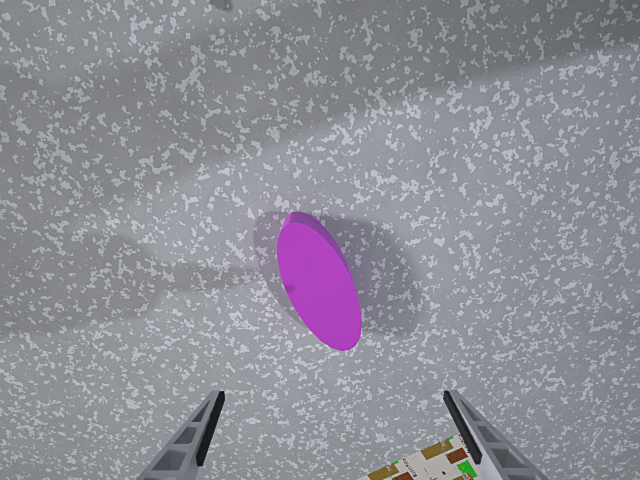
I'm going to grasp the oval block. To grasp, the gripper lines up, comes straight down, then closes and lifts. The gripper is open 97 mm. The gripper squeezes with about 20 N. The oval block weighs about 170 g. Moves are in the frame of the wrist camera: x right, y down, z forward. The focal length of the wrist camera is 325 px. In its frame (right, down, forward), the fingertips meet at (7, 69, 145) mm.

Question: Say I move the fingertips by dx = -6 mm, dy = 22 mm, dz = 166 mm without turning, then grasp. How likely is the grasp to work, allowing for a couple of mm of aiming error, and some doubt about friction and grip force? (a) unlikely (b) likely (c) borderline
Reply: a
